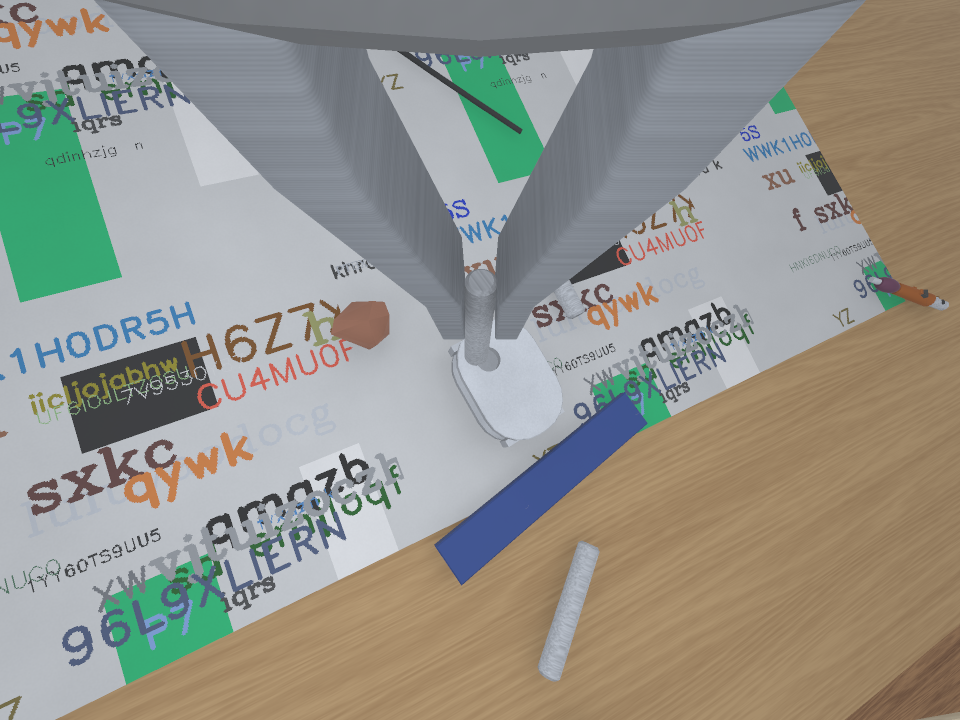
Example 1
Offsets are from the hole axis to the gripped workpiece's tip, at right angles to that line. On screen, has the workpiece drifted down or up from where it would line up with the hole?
Down
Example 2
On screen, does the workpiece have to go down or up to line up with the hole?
Up
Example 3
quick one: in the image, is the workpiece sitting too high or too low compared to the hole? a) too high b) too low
b
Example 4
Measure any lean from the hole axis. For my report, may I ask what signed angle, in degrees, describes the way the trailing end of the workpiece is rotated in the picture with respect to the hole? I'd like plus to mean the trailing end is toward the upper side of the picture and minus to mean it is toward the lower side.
+11°
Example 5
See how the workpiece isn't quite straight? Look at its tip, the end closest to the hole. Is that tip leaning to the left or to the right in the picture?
Right
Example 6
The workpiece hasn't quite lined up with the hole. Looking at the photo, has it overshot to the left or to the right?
It has overshot to the left.
